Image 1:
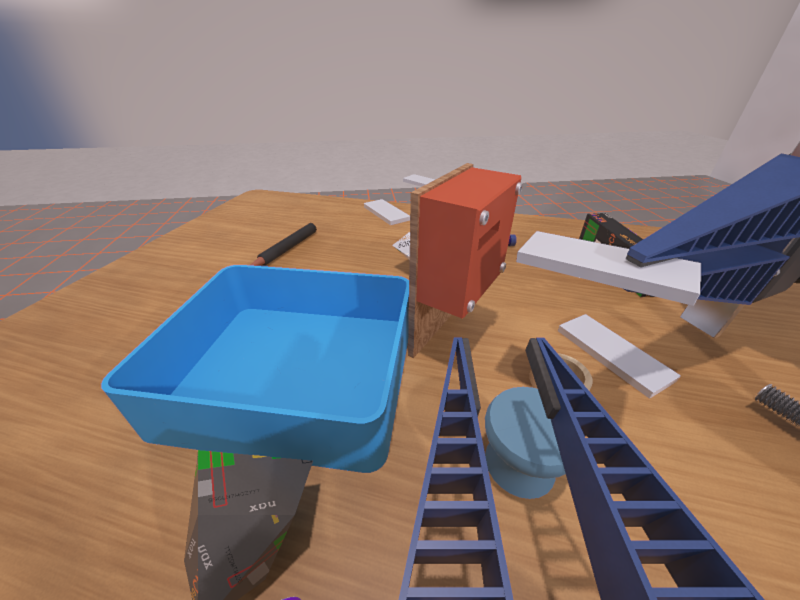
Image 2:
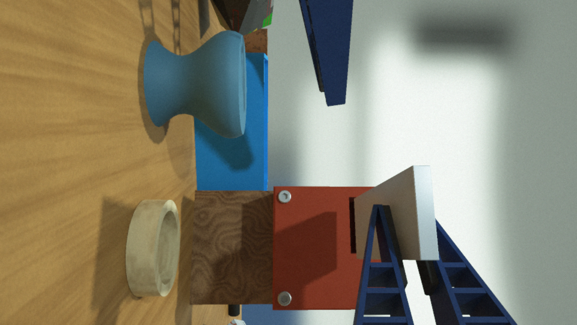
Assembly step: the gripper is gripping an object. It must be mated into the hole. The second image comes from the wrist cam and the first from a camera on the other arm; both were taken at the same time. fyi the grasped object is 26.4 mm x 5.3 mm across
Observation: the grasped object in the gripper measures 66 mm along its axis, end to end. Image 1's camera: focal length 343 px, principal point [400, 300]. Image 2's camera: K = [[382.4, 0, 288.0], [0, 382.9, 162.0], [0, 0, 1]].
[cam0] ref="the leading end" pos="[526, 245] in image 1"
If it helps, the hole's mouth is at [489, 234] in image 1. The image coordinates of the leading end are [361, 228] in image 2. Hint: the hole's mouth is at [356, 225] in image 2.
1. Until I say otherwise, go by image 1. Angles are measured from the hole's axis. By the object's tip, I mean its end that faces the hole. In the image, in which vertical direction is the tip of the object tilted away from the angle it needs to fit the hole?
Down

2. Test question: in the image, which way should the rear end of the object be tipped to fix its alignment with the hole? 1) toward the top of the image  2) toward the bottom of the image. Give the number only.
2

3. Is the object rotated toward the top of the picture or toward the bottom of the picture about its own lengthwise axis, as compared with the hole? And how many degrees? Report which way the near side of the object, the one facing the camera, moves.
0.0 degrees

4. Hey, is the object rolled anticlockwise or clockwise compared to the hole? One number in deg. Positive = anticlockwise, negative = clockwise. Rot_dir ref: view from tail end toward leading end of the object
0.0

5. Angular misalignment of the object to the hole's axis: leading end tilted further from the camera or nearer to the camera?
further

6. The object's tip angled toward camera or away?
away

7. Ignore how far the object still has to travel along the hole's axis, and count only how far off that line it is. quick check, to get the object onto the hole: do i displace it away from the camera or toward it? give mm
toward the camera, 3 mm

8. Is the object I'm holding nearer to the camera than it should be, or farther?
It's farther than it should be.
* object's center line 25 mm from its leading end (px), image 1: [582, 258]
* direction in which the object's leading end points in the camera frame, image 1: [-0.81, -0.30, 0.50]
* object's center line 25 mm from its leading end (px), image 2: [379, 223]
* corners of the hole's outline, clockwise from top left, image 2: [348, 197], [361, 197], [363, 253], [350, 253]
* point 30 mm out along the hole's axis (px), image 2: [371, 221]
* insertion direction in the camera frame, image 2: [-0.04, 0.20, 0.98]
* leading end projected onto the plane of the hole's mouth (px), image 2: [352, 229]
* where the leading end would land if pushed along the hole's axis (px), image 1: [490, 236]

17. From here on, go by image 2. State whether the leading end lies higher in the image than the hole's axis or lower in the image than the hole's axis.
lower

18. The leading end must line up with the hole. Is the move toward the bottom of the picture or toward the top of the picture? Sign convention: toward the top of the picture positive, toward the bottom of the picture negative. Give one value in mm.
2

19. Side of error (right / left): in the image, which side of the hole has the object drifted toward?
Left

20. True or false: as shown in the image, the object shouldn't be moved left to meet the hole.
True
